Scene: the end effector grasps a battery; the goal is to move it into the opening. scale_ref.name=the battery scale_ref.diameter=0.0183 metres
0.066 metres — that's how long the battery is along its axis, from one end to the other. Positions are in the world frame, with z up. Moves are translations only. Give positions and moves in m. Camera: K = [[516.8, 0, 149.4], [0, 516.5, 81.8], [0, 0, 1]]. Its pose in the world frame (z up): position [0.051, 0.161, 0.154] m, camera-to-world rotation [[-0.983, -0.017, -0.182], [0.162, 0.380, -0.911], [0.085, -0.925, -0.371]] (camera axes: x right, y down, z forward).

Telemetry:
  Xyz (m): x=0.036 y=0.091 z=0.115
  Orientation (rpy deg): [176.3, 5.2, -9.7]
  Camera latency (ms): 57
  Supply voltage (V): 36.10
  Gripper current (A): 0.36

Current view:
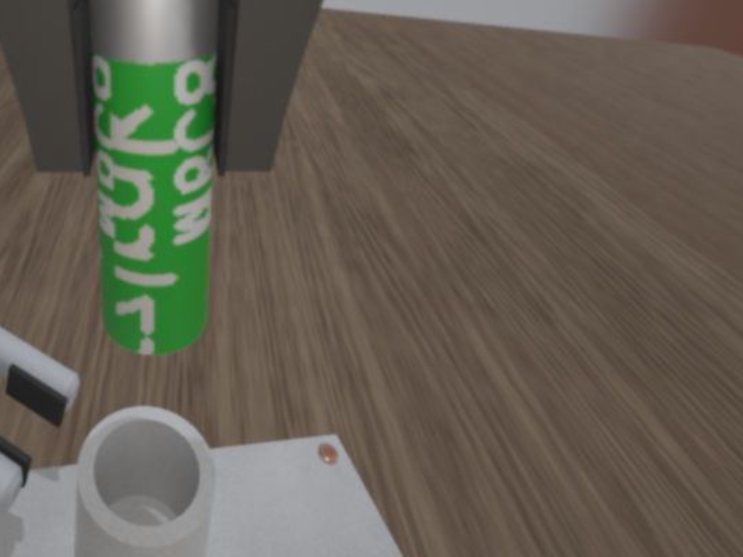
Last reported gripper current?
0.36 A

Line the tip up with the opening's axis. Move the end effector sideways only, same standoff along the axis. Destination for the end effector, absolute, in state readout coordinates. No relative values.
x=0.036 y=0.095 z=0.115
